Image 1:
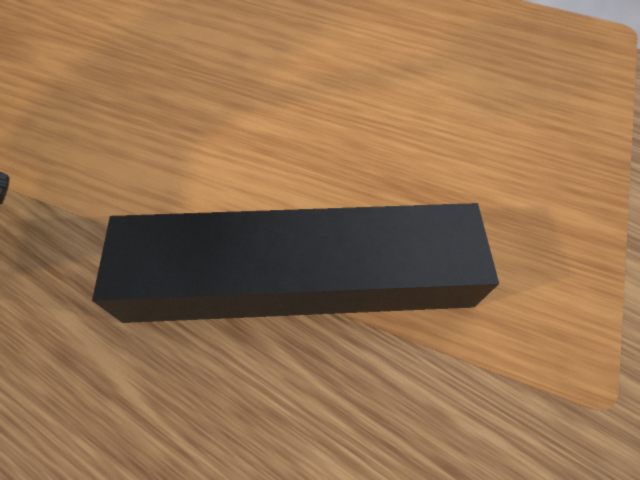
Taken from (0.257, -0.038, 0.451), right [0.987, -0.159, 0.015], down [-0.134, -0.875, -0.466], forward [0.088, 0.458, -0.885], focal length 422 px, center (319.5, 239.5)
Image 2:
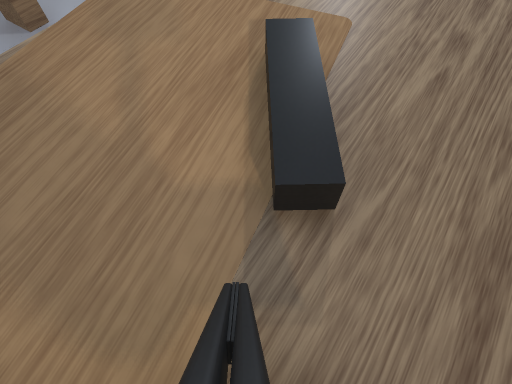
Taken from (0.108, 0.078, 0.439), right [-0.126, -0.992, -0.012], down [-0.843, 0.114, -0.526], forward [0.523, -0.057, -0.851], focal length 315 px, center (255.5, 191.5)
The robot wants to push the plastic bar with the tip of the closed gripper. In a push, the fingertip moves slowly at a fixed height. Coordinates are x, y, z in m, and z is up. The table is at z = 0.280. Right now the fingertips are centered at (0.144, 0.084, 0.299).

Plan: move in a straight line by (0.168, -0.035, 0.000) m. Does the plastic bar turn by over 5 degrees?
No

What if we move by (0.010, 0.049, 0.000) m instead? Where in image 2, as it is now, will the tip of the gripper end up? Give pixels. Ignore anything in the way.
(123, 283)

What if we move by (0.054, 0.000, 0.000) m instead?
(226, 188)

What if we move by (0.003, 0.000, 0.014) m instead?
(233, 274)
